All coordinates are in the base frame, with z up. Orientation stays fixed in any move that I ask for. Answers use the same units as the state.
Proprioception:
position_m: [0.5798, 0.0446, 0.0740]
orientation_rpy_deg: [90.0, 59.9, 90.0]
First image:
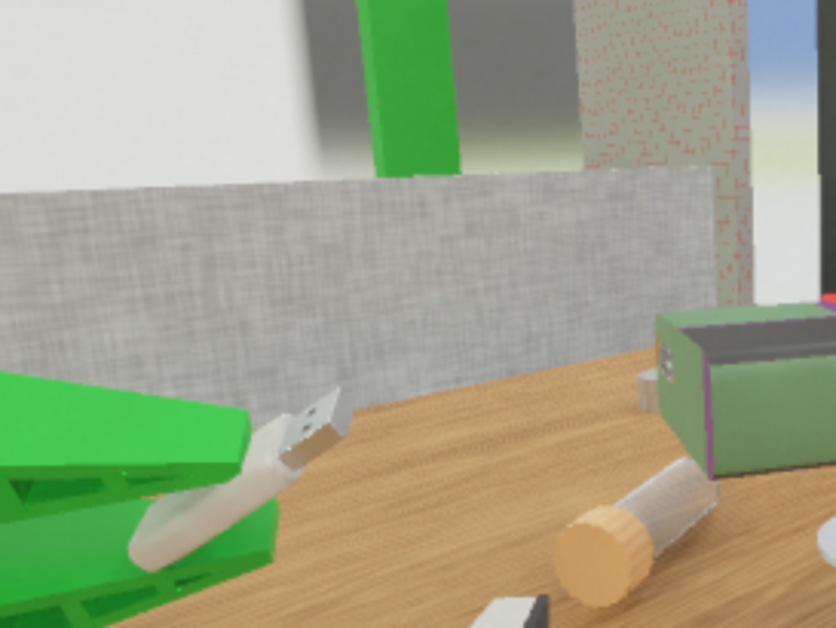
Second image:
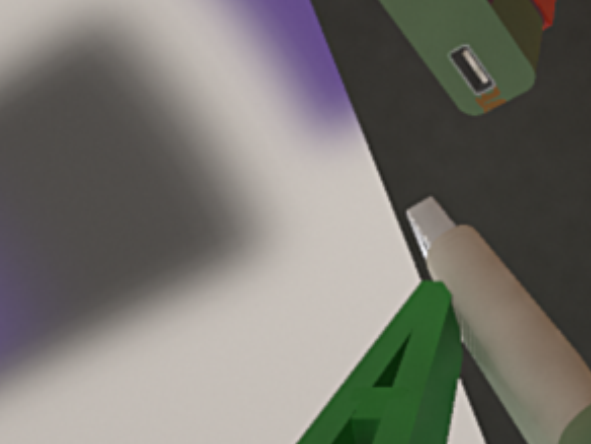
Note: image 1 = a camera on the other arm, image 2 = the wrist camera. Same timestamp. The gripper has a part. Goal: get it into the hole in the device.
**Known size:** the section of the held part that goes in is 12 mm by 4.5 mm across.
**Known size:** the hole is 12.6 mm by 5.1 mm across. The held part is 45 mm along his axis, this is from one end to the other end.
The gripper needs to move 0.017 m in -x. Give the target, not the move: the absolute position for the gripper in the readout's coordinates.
[0.5628, 0.0446, 0.0740]
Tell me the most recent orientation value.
[90.0, 59.9, 90.0]
